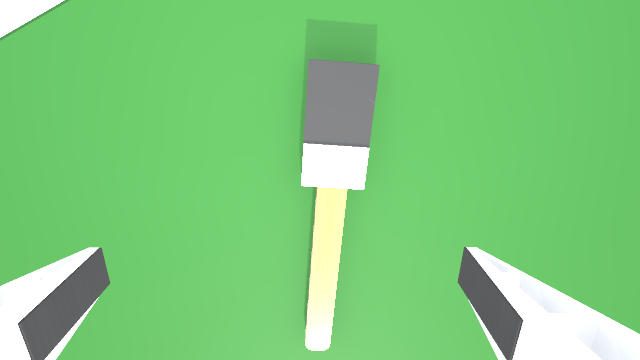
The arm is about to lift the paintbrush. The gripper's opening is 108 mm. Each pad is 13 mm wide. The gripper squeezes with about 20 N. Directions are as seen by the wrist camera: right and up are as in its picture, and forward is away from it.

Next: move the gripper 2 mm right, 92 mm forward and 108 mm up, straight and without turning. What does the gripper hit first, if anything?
The table

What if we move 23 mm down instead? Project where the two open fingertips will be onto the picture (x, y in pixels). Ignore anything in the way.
[106, 340] and [460, 338]

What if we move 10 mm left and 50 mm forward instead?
[154, 237] and [394, 237]
